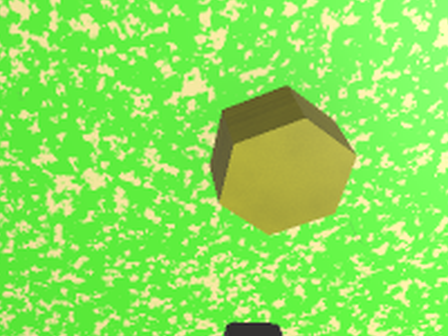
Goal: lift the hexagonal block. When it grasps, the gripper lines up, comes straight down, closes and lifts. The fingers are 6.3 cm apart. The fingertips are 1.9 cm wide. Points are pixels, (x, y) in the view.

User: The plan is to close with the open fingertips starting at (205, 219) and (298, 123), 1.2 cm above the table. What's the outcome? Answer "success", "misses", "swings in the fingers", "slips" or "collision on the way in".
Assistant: collision on the way in
